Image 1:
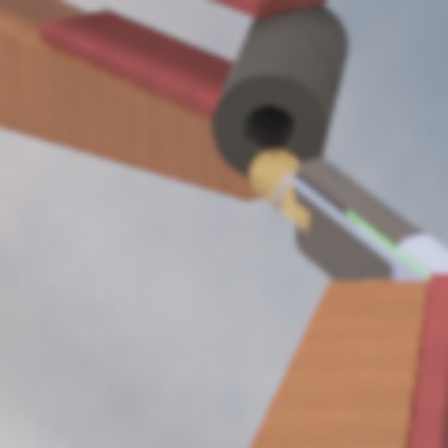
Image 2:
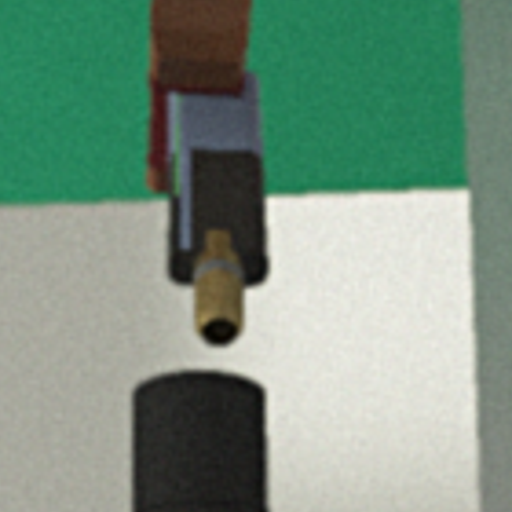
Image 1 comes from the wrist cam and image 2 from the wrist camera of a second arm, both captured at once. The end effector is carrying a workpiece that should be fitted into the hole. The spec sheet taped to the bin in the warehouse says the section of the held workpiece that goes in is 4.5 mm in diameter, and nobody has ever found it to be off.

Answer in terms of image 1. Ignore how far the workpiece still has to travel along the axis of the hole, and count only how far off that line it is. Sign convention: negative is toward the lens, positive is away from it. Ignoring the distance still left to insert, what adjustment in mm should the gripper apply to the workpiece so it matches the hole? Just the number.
-1.5
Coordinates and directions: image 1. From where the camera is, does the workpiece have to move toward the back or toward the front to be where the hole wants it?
front
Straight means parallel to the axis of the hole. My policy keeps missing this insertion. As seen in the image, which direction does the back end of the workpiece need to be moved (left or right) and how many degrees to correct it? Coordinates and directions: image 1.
Left, 31 degrees
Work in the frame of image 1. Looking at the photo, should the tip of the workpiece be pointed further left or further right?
It should be pointed further right.
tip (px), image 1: x=266, y=168
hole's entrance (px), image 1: x=270, y=128
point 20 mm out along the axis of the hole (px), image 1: x=241, y=214
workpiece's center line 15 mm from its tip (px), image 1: x=340, y=228
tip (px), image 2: x=219, y=332
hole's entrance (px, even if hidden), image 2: x=199, y=394
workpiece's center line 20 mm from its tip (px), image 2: x=217, y=211
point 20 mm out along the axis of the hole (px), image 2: x=197, y=181
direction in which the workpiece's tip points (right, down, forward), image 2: [0.03, 0.53, -0.85]
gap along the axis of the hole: 0.0058 m
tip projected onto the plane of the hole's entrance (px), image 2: x=220, y=396
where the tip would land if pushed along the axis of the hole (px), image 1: x=274, y=145
